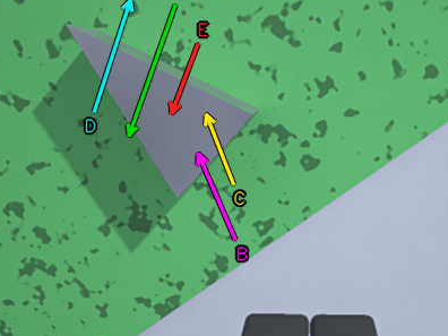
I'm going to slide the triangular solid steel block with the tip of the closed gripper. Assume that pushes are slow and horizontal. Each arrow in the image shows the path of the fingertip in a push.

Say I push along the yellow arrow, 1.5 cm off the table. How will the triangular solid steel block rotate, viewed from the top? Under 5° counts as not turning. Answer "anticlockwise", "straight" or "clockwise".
anticlockwise
